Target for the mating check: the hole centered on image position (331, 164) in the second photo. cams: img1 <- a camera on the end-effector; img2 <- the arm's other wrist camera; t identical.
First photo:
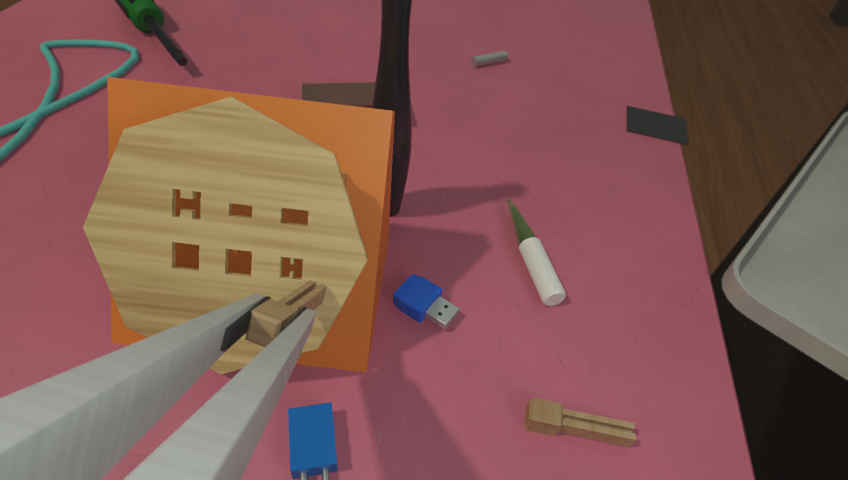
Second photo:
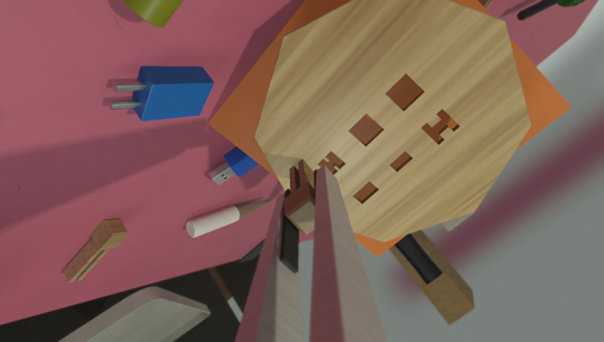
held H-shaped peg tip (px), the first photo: (316, 291)
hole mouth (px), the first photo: (291, 268)
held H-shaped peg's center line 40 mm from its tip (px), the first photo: (267, 327)
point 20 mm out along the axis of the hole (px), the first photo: (275, 284)
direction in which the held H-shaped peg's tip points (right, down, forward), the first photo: [0.18, -0.18, 0.97]
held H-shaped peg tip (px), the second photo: (301, 170)
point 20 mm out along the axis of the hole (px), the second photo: (331, 187)
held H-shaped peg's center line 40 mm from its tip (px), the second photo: (306, 212)
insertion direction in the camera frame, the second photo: [0.07, -0.44, 0.89]
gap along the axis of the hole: 0.8 mm
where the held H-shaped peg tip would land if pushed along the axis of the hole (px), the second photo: (301, 169)
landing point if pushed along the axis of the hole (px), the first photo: (316, 291)

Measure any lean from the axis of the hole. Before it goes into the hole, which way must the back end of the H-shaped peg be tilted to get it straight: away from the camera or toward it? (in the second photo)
The back end must be tilted 7° away from the camera.

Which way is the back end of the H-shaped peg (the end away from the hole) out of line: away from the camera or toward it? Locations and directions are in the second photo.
Toward it

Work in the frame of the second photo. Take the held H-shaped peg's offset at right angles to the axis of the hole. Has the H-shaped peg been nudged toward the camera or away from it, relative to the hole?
Away from it

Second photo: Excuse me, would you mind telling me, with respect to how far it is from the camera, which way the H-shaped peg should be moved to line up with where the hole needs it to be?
Nearer the camera

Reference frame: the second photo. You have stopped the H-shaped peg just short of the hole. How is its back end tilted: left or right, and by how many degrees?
Right, 6°

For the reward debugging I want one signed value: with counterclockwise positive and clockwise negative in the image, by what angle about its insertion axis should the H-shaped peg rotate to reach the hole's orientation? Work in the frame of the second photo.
10°

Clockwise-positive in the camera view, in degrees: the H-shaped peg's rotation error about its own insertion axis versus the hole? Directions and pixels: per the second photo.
10°

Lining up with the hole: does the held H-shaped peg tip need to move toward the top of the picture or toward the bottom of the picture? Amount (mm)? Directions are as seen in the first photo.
up, 8.7 mm

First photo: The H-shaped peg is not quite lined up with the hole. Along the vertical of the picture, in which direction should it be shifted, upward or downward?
Upward

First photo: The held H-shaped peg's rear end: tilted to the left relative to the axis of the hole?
yes

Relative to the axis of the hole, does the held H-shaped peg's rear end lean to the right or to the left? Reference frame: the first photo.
left
